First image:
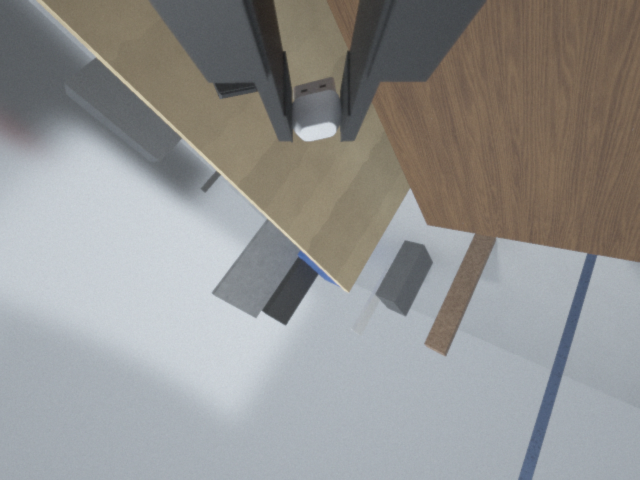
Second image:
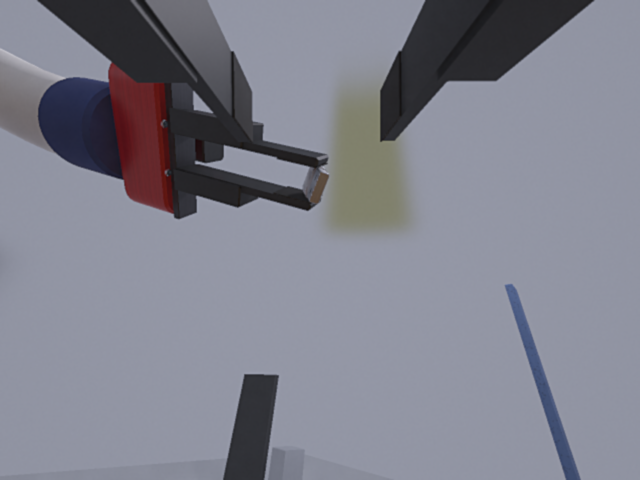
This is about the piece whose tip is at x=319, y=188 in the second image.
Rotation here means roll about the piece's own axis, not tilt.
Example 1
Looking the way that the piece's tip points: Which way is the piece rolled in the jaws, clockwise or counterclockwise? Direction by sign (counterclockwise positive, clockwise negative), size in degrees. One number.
+12.9
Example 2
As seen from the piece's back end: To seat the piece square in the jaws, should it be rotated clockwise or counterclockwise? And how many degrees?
Clockwise, 12.9 degrees
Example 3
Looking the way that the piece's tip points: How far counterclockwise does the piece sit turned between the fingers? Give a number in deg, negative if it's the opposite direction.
+12.9
